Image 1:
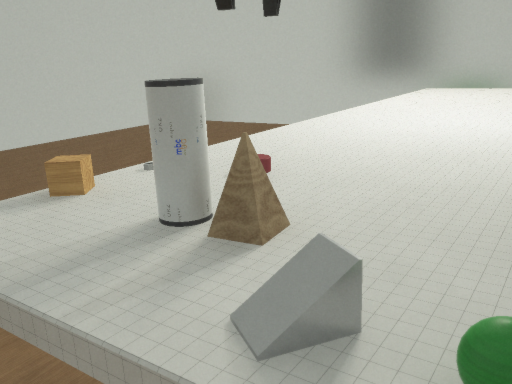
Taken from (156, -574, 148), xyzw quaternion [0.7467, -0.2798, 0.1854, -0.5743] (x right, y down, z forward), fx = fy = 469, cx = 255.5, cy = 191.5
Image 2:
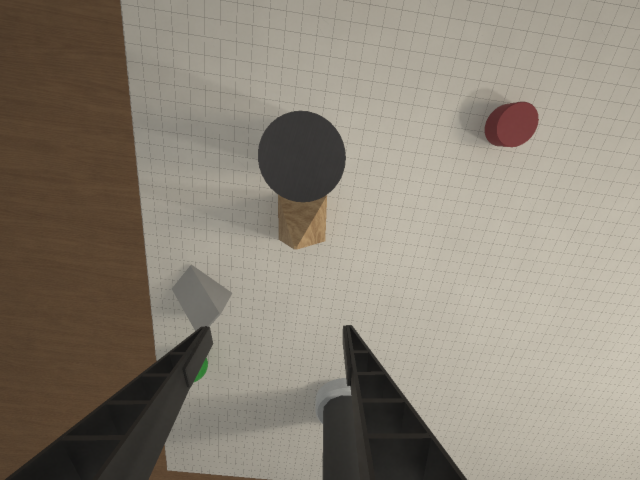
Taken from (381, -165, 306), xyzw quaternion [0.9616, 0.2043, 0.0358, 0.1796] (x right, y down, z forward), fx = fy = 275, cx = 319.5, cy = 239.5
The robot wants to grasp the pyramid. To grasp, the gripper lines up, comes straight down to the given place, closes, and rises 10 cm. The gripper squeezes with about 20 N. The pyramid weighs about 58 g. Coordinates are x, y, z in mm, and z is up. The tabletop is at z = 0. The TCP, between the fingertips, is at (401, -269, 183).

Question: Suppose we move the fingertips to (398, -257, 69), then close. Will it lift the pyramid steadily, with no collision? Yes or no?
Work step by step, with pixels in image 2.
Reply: Open fingertips: (257, 240) and (335, 239)
Their height above the table: 69 mm
Way in: clear.
The fingers overlap it by 19 mm from their tips.
Width at the pads: 14 mm
Once gripped, the pads press on it about 15° from head-on.
Weight: about 58 g
Center of mass: (300, 224), 0 mm horizontally from the middle of where it's gripped
The pads can hold that.
Answer: Yes
